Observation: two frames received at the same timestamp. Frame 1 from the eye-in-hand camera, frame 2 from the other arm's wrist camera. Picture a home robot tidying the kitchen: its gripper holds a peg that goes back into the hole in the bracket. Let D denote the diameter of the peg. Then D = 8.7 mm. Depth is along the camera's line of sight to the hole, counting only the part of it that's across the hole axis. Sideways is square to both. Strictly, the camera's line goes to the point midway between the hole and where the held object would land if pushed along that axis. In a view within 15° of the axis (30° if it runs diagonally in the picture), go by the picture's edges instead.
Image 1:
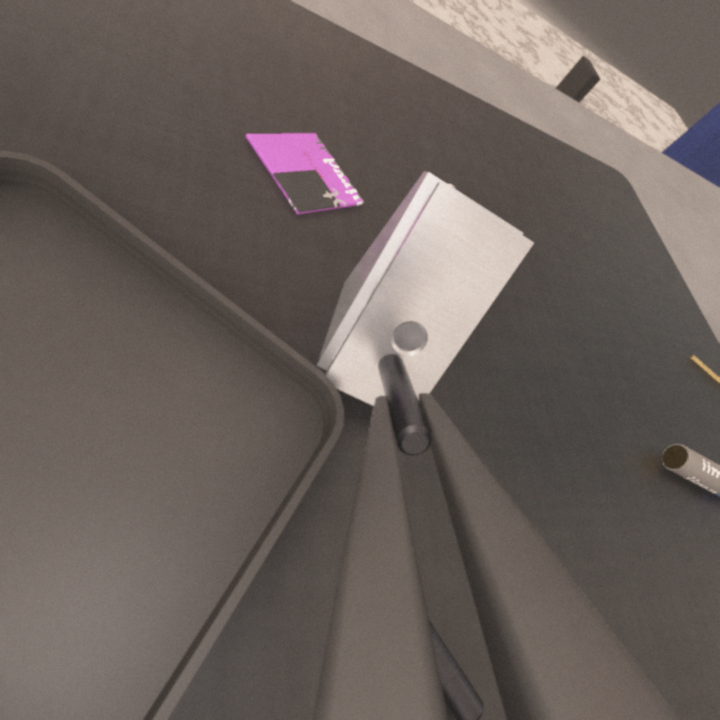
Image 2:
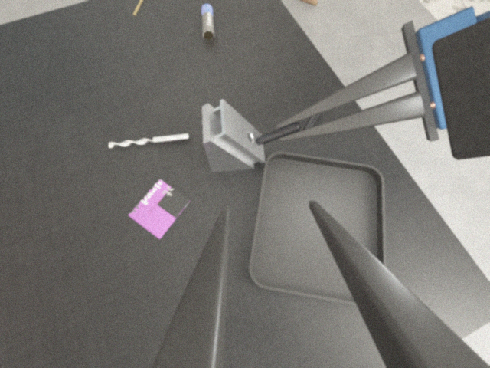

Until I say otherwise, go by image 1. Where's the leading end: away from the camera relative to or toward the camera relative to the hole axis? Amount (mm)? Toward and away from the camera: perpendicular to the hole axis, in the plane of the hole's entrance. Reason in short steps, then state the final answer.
Image 1: leading end at (390, 364), hole at (409, 338)
Image 2: leading end at (257, 142), hole at (250, 137)
Let g be the gap along the axis, d the offset away from image 1's camera, and s the offset to the right in image 1
s ≈ -8.7 mm
In image 1 it looks 5.3 mm out along the axis: 0.4 g + 0.91 d + 0.07 s = 5.3
In image 2 it looks 4.2 mm out along the axis: 0.92 g + 0.37 d - 0.11 s = 4.2
Solving: g = 1.1 mm, d = 6.0 mm
Answer: 6.0 mm away
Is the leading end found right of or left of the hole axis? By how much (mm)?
8.7 mm left
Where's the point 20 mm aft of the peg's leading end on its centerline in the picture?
(399, 393)
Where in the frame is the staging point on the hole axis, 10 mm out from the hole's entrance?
(415, 350)
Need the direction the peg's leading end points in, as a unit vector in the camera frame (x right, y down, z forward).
[-0.07, -0.41, 0.91]
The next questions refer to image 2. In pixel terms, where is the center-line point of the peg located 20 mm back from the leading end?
(275, 135)
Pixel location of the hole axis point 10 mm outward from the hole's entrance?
(259, 133)
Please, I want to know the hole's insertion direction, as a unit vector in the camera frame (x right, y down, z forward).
[-0.85, 0.26, 0.46]
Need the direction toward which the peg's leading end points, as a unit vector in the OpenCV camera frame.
[-0.85, 0.27, 0.46]
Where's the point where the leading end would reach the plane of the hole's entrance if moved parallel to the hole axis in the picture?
(256, 142)
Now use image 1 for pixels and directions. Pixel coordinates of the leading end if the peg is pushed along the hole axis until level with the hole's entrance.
(390, 363)
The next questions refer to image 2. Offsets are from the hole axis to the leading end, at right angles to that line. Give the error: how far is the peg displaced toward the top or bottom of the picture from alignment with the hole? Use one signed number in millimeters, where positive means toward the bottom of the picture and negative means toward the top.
+6.6 mm
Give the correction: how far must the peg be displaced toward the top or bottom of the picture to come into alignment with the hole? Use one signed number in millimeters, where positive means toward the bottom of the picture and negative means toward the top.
-6.6 mm
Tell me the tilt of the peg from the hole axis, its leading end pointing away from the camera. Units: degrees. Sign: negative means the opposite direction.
0
